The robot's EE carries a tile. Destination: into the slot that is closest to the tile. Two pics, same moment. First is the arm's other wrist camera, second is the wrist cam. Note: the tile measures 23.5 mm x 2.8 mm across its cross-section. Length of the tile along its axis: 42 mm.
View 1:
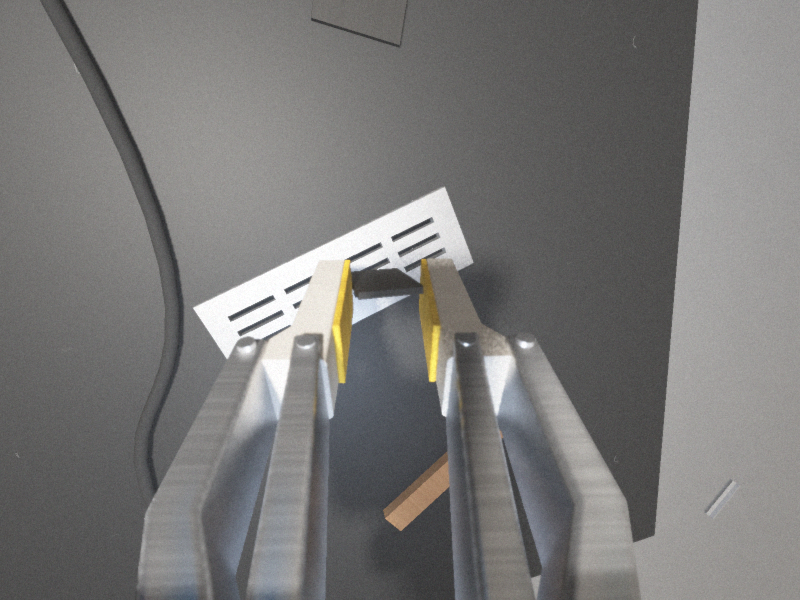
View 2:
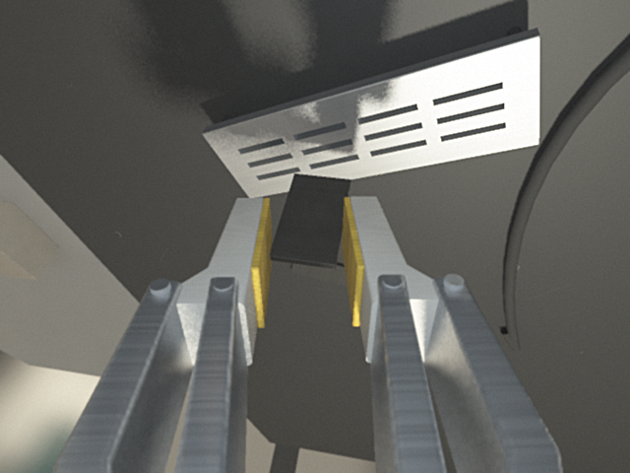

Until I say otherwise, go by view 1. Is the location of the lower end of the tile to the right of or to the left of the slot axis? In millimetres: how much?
left, 1.1 mm

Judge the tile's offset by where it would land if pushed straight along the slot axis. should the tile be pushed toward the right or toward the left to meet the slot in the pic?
toward the right

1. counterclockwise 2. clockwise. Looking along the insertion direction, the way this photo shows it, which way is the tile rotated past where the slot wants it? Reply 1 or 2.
2

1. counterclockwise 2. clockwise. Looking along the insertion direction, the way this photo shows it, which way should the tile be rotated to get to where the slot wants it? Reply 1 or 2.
1

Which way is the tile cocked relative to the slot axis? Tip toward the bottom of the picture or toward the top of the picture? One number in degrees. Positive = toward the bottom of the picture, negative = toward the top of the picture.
0

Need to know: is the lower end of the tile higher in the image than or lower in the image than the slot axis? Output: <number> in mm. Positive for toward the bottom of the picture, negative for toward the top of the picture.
-1.7

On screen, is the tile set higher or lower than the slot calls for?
higher
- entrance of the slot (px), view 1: (368,270)
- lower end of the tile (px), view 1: (371,272)
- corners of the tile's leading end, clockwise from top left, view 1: (345,271), (396,267), (396,273), (346,277)
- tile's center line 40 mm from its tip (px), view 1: (390,291)
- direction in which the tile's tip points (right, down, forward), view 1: [-0.22, -0.23, 0.95]
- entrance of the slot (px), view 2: (326,147)
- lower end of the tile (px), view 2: (322,178)
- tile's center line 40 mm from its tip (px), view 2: (303,257)
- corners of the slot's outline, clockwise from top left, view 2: (301,150), (351,138), (353,144), (303,155)
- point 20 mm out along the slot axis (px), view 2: (318,178)
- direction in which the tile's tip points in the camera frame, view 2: [0.18, -0.78, 0.60]
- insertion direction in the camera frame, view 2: [0.18, -0.78, 0.60]
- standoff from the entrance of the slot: 17.7 mm
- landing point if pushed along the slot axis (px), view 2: (329,150)
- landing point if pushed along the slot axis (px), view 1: (365,266)

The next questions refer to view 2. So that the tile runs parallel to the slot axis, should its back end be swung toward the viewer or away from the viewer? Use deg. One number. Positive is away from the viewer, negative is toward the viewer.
0

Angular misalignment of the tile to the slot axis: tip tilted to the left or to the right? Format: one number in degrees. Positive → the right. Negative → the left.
0

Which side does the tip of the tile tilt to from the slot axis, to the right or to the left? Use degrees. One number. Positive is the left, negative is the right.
0
